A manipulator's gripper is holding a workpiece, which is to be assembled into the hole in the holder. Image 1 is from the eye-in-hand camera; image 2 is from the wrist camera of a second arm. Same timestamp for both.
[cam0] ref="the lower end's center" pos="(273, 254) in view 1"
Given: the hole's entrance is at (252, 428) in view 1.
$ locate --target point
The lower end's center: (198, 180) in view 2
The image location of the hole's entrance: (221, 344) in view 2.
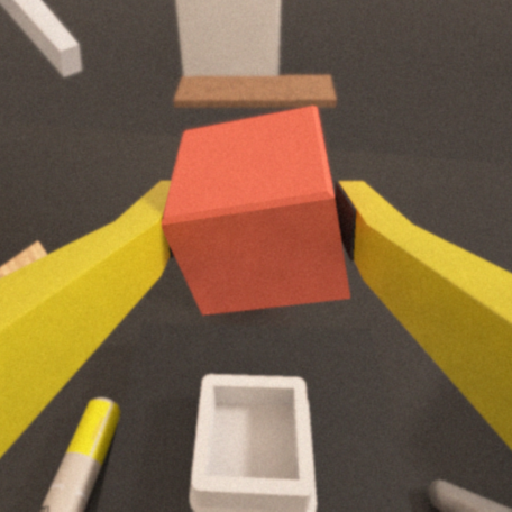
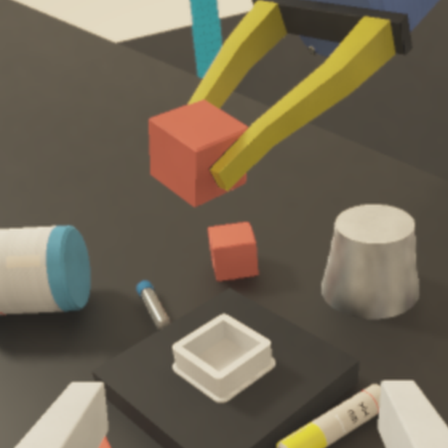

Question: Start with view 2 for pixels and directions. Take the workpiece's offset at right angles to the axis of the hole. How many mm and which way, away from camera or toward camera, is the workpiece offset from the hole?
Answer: 6 mm away from the camera.

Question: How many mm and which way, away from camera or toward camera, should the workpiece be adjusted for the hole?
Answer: 6 mm toward the camera.

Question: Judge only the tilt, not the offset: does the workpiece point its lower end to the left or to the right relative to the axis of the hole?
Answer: left

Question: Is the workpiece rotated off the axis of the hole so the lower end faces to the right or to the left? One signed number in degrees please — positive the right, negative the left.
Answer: -8.0

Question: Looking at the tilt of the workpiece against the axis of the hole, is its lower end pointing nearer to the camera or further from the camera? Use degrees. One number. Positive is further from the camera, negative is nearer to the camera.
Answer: 9.4

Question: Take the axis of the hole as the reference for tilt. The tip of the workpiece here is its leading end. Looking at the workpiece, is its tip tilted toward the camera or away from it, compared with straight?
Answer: away
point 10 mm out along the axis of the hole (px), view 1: (252, 415)
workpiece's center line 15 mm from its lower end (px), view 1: (259, 205)
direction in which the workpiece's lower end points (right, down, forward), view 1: [0.25, 0.78, 0.58]
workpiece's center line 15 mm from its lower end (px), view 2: (199, 150)
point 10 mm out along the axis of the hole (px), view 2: (219, 330)
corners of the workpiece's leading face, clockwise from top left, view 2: (153, 176), (201, 156), (242, 184), (195, 207)
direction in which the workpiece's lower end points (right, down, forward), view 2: [-0.10, 0.65, 0.76]
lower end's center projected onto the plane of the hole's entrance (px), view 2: (219, 337)
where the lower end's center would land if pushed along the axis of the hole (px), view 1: (268, 439)
